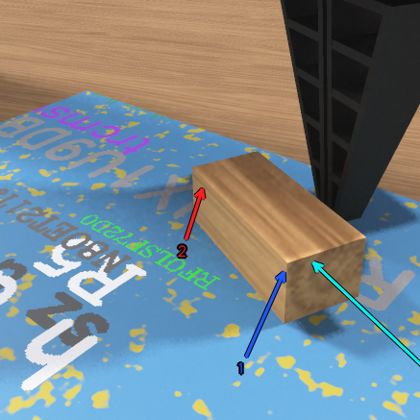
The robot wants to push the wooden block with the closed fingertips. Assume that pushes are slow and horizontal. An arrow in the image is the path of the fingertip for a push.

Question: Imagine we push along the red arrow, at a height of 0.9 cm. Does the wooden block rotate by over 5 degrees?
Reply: Yes.
